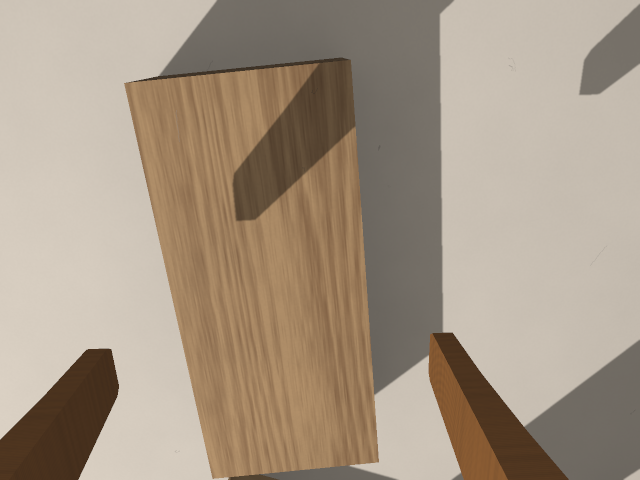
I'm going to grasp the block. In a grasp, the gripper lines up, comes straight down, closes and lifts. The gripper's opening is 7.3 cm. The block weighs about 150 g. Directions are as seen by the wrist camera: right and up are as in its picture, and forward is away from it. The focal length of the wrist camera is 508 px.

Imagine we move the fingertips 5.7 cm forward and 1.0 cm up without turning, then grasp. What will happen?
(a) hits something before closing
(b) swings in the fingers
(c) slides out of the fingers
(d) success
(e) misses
d

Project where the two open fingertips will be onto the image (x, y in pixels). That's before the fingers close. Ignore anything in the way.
(180, 297) and (392, 287)

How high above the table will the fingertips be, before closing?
1.1 cm

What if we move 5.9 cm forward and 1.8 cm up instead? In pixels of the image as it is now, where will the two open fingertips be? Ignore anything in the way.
(183, 273) and (392, 264)
